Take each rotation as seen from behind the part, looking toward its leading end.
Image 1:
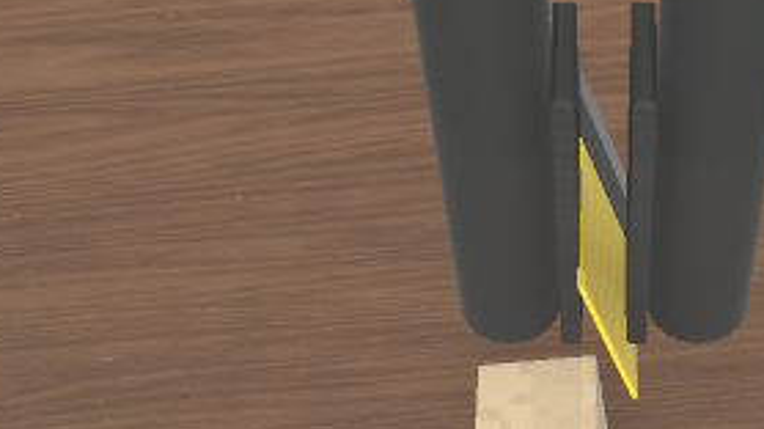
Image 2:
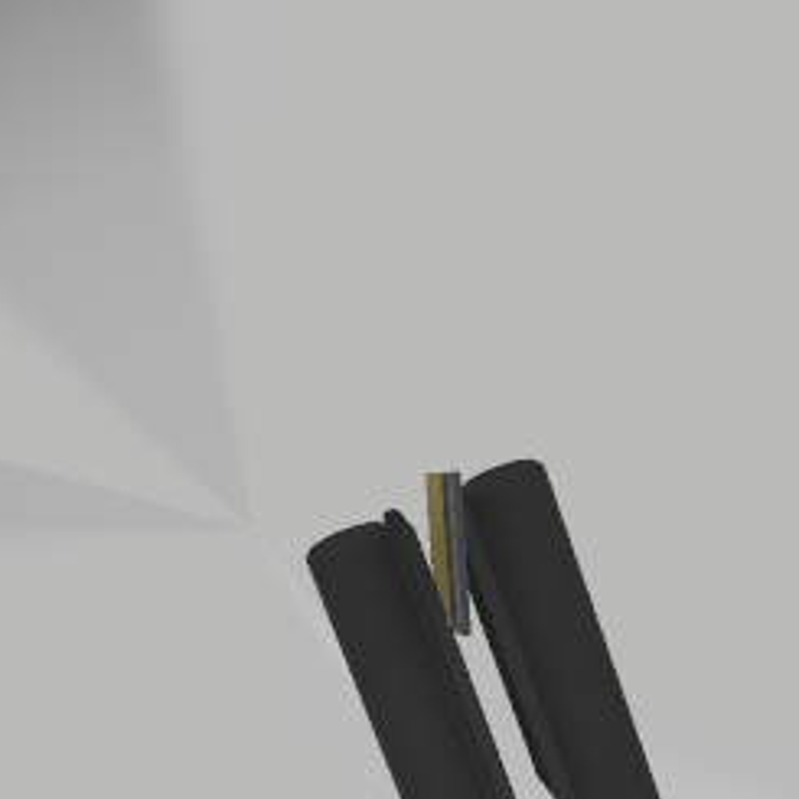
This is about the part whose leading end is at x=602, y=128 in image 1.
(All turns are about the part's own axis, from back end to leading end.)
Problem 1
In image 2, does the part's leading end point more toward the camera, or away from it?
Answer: Toward

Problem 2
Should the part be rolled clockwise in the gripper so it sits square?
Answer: Yes
